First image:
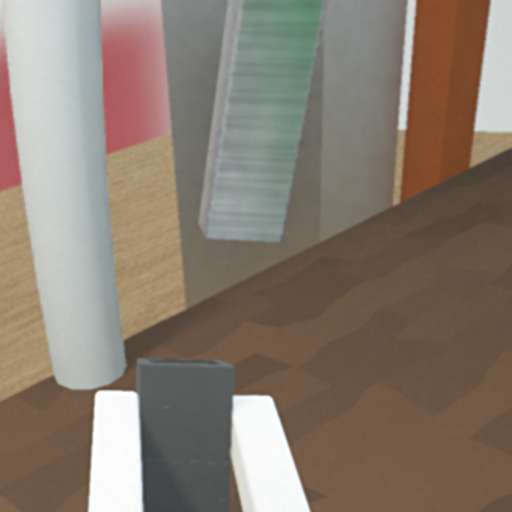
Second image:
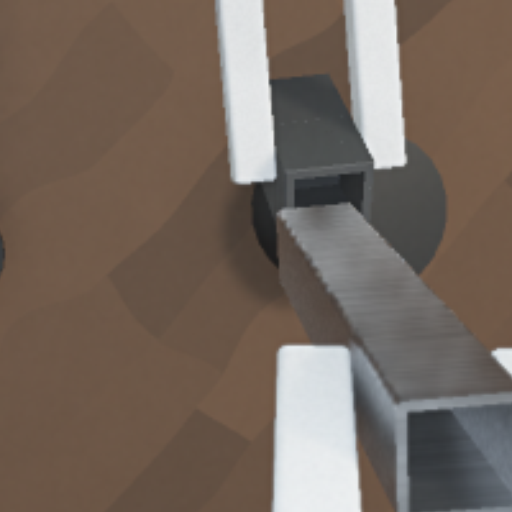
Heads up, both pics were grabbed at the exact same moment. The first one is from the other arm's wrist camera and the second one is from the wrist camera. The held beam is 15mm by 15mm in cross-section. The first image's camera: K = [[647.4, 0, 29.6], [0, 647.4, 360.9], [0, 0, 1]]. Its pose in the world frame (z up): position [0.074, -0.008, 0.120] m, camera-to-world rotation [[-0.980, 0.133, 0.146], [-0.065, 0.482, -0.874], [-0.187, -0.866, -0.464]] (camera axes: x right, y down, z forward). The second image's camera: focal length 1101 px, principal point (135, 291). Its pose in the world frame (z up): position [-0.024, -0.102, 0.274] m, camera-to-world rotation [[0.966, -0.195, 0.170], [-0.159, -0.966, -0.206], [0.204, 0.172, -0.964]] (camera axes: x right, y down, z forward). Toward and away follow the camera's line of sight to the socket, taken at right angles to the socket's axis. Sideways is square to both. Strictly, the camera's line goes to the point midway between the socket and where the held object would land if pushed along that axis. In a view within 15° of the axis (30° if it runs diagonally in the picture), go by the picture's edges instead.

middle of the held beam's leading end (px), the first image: (238, 231)
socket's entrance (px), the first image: (182, 361)
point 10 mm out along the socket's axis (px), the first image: (183, 317)
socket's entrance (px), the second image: (328, 205)
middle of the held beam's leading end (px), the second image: (316, 243)
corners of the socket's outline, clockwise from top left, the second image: (294, 179), (364, 171), (360, 230), (293, 237)
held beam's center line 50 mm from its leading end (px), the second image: (371, 324)
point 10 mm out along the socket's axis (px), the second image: (339, 230)
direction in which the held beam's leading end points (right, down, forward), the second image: [-0.01, -0.29, 0.96]
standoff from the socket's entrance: 28.1 mm
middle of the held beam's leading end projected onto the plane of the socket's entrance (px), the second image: (286, 170)
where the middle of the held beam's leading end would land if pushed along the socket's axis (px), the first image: (233, 365)

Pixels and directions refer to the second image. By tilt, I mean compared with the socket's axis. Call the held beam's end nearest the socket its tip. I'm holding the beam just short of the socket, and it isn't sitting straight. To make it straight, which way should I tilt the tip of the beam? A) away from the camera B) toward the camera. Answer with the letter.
B

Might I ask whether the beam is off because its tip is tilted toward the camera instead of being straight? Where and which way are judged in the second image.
No

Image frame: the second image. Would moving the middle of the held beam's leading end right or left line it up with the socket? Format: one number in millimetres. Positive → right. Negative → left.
5.4

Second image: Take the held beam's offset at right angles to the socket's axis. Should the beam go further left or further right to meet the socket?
right

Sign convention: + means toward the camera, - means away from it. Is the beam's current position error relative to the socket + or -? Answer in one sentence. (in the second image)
The error is +.
